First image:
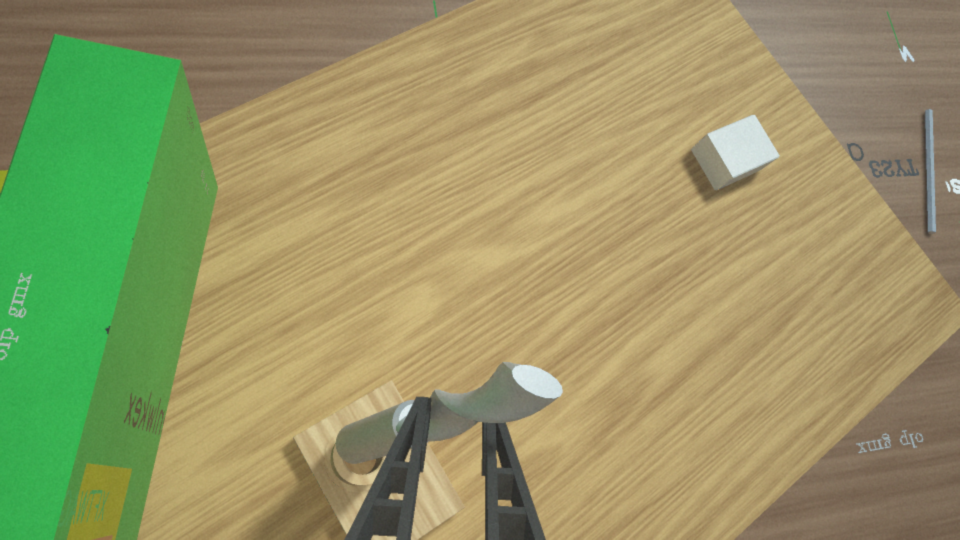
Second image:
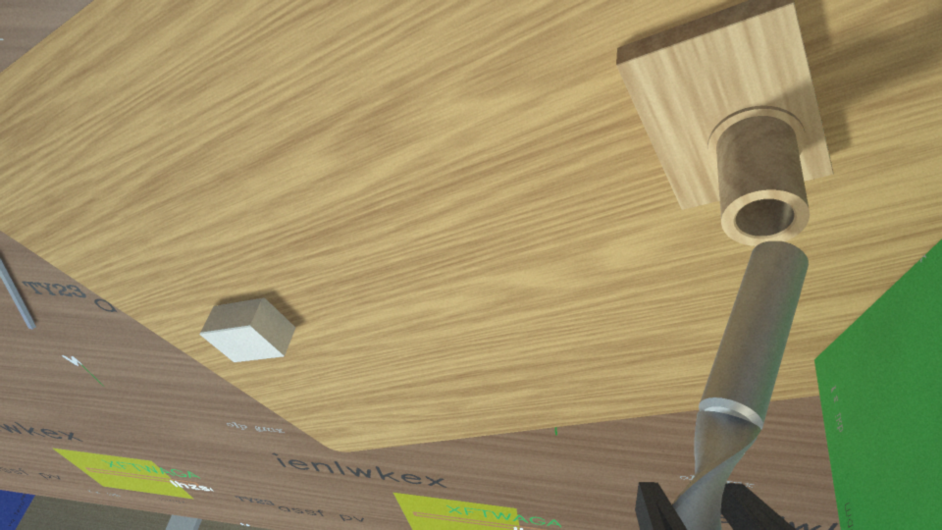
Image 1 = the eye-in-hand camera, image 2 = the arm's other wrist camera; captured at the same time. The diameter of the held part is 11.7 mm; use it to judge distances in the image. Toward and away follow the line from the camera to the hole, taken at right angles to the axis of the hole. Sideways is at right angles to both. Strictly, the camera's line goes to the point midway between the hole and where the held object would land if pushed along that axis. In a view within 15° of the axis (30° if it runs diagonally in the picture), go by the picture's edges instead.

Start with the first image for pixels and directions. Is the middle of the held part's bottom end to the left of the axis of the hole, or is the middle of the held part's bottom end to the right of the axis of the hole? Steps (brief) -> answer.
Leading end at (353, 443), hole at (363, 454)
Gap along the axis ≈ 7.8 mm
Pushed straight in, it lands at (351, 445)
Its miss has a component of 12.2 px left
Scale that way ≈ 3.3 px/mm
Offset = 12.2 / 3.3 = 3.7 mm
Answer: left
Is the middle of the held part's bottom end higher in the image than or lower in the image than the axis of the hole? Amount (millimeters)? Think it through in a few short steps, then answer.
Leading end at (353, 443), hole at (363, 454)
Gap along the axis ≈ 7.8 mm
Pushed straight in, it lands at (351, 445)
Its miss has a component of 8.4 px toward the top of the picture
Scale that way ≈ 3.36 px/mm
Offset = 8.4 / 3.36 = 2.5 mm
Answer: 2.5 mm higher
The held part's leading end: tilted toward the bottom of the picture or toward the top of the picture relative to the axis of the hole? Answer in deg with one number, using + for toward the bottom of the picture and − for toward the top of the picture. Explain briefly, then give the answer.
Leading end at (353, 443)
50 mm back along its center line: (428, 418)
If it were straight, that would be at (366, 430)
The difference has a component of 14.4 px toward the top of the picture
At about 4.35 px/mm, that's 14.4 / 4.35 = 3.3 mm
Its tail end leans asin(3.3 / 50) = 4° that way, so its leading end points toward the bottom of the picture
Answer: +4
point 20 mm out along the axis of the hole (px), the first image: (368, 450)
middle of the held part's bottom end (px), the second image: (780, 255)
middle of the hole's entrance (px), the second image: (764, 219)
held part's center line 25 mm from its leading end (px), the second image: (752, 345)
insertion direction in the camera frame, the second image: [0.17, -0.77, 0.61]
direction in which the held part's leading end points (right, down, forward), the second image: [0.45, -0.73, 0.51]
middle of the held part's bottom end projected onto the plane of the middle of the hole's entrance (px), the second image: (777, 229)
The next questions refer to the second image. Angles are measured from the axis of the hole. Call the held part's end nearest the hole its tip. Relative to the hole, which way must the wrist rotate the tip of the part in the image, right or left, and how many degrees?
Left, 17 degrees
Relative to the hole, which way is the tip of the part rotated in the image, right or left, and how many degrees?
Right, 17 degrees
